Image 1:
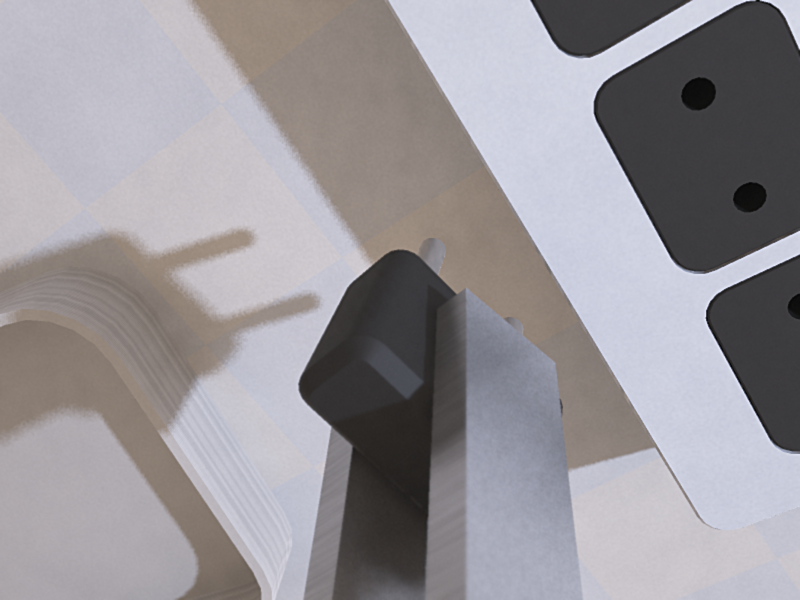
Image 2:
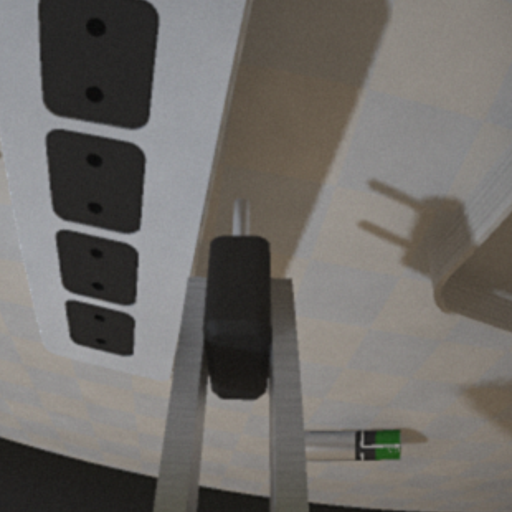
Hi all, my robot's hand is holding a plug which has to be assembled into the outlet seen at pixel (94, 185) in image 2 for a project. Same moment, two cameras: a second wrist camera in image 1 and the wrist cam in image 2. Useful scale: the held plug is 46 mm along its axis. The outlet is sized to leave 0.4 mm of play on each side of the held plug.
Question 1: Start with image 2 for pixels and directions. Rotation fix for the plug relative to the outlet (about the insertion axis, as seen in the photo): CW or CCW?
CW
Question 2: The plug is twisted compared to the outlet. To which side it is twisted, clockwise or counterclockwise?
Counterclockwise
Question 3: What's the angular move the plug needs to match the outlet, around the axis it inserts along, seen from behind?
12 degrees clockwise
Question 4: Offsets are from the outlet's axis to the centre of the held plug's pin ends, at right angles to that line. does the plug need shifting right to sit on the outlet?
no
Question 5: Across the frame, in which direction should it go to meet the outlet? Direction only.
left
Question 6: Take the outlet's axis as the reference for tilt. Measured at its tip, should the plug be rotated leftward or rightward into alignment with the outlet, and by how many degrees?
Rightward, 6°
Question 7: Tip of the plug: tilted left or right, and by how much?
Left by 6°
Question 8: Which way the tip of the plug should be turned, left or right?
It should be turned to the right.
